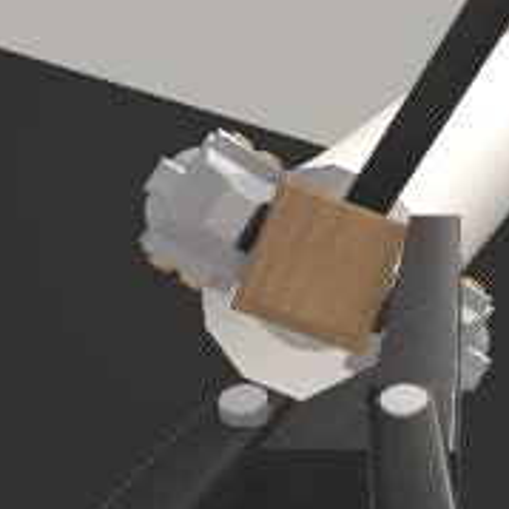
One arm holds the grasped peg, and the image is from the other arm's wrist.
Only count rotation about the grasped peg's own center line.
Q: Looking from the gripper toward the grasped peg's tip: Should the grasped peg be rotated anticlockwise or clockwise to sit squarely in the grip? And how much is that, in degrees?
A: 11 degrees anticlockwise
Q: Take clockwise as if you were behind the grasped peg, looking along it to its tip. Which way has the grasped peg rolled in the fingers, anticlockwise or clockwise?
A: clockwise
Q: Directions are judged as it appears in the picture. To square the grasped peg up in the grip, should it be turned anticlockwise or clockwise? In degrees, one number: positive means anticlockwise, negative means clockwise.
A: -11
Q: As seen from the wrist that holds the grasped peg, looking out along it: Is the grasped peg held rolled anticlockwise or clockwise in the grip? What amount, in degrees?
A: 11 degrees clockwise
